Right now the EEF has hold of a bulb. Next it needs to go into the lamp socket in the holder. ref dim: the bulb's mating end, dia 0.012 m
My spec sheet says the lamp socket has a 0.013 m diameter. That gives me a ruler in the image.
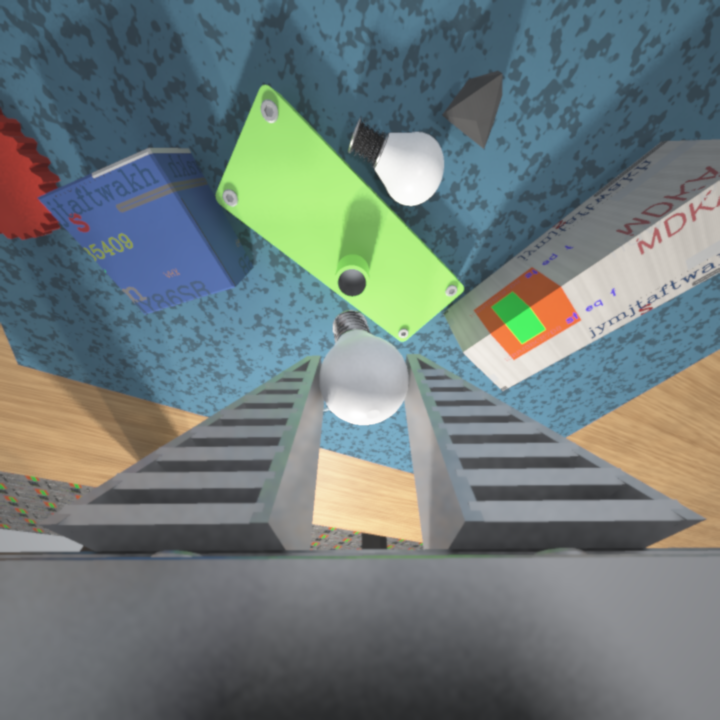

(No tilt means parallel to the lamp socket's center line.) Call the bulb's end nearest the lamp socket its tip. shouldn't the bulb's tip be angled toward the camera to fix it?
no

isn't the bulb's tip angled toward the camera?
yes

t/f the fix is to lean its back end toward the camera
true

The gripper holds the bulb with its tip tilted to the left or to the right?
The tip is tilted to the left.
